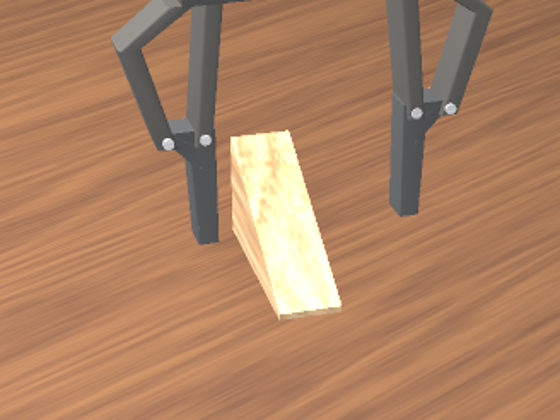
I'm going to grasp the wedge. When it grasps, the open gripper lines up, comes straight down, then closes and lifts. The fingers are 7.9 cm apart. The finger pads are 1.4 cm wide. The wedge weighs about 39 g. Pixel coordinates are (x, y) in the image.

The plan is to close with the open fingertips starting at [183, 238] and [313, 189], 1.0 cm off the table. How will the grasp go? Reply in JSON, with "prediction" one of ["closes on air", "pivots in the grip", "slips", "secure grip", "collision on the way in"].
{"prediction": "secure grip"}
